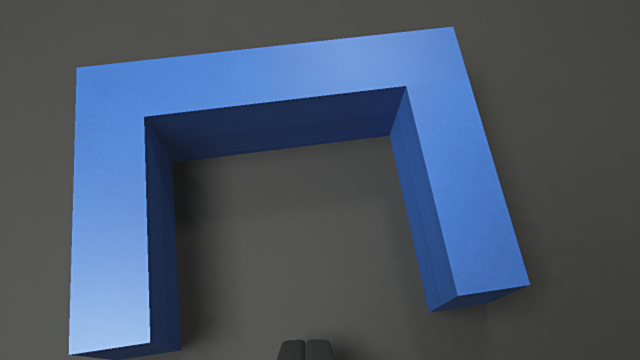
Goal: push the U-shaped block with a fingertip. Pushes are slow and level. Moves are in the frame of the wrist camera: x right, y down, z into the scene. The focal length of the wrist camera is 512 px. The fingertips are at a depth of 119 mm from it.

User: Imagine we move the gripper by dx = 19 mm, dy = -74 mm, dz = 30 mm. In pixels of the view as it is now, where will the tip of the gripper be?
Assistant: (373, 60)

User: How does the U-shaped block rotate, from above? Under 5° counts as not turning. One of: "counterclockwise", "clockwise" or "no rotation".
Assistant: counterclockwise
